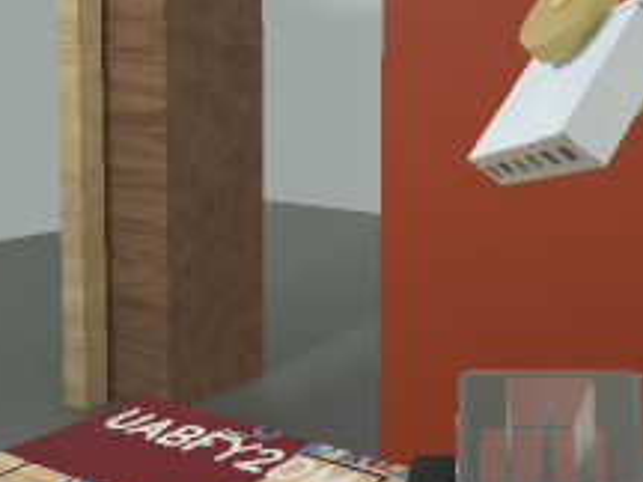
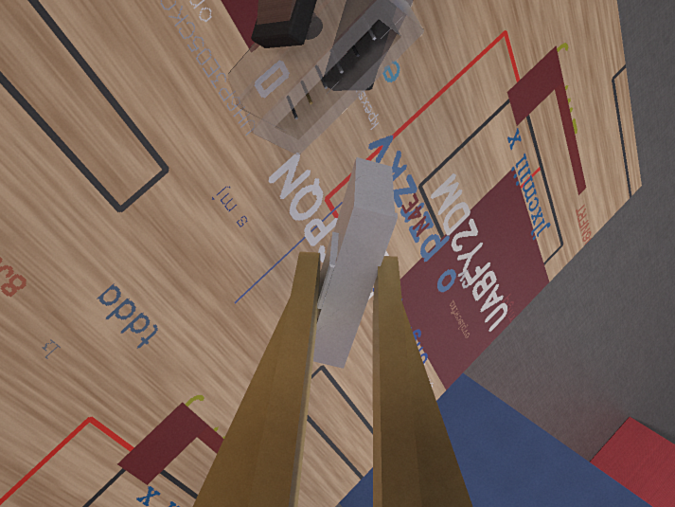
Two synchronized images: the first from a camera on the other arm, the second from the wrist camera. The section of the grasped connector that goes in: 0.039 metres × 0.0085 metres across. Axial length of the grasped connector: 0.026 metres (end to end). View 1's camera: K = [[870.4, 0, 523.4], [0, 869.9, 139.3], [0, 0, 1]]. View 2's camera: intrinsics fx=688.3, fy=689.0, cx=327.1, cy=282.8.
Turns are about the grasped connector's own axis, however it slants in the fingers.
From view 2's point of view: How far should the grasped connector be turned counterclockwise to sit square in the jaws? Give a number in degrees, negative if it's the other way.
13
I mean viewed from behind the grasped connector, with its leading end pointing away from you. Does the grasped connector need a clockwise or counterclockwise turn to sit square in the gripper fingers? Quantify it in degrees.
13° counterclockwise
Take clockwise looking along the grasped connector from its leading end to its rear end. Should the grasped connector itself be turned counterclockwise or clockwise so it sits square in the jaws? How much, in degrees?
13° clockwise
